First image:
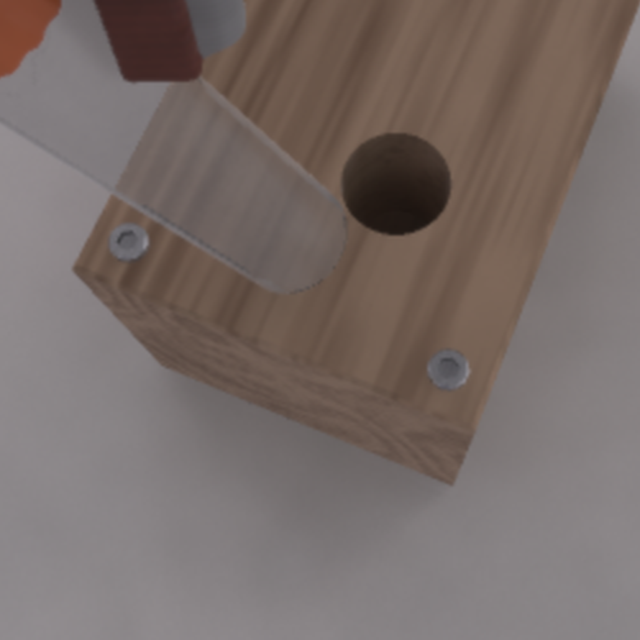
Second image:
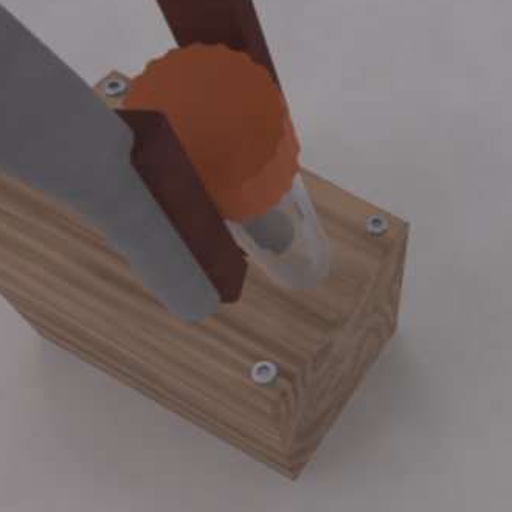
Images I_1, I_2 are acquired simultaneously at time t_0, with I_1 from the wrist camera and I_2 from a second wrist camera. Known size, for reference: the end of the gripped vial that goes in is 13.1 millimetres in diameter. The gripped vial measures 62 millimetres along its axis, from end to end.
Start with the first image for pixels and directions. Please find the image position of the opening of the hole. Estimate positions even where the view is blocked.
[396, 183]
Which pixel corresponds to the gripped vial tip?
[297, 240]
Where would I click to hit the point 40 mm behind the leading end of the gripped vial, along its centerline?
[82, 79]
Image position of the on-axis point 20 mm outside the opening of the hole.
[395, 110]
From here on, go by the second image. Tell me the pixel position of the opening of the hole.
[262, 231]
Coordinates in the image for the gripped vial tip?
[298, 258]
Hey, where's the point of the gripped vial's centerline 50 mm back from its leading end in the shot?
[234, 163]
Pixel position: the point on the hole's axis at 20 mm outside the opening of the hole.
[249, 169]
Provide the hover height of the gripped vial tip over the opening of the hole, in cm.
0.92 cm
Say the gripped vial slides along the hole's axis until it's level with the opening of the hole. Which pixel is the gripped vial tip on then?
[302, 282]
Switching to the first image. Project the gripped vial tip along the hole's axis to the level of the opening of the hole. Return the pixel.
[304, 266]
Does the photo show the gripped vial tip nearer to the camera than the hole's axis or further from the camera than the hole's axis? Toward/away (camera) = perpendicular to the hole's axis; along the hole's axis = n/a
nearer
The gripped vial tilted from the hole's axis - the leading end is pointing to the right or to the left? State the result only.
right
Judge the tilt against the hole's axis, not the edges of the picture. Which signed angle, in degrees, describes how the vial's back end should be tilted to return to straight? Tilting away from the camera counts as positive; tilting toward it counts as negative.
-3°
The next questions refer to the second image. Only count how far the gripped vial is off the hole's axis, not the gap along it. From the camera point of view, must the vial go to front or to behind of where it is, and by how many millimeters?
To behind, 14.2 mm
